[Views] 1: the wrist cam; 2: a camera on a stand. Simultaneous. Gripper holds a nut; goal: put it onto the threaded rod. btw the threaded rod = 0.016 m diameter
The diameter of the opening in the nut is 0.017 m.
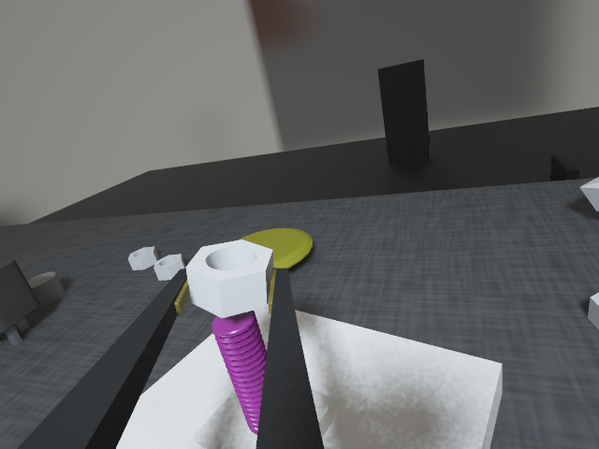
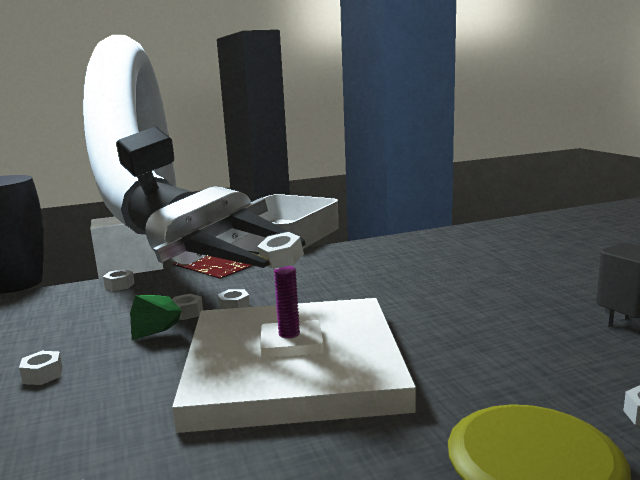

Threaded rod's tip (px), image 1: [232, 318]
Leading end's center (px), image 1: [234, 292]
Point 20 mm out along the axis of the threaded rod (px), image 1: [216, 269]
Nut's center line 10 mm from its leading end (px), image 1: [232, 267]
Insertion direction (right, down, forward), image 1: [0.21, 0.90, 0.38]
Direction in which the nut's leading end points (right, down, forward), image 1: [0.00, 0.92, 0.38]
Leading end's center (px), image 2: [283, 259]
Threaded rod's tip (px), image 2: [284, 269]
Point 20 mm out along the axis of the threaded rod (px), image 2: [283, 241]
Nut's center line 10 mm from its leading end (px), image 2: [279, 246]
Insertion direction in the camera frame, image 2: [0.05, 0.96, 0.29]
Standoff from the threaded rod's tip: 8.7 mm
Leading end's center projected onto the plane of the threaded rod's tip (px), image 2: [283, 271]
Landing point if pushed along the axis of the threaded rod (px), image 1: [241, 313]

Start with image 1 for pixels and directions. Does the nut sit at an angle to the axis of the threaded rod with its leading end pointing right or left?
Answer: Left

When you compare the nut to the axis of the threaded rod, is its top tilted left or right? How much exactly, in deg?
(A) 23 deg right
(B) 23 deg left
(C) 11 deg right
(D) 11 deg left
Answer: C

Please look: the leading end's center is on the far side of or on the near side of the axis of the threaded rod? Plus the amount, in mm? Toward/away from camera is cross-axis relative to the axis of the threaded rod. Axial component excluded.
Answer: Far side, 1.4 mm

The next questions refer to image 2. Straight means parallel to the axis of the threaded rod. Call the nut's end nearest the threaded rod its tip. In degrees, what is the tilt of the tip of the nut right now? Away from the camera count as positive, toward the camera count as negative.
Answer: +7°

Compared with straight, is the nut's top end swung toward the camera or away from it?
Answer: The top end is swung toward the camera.
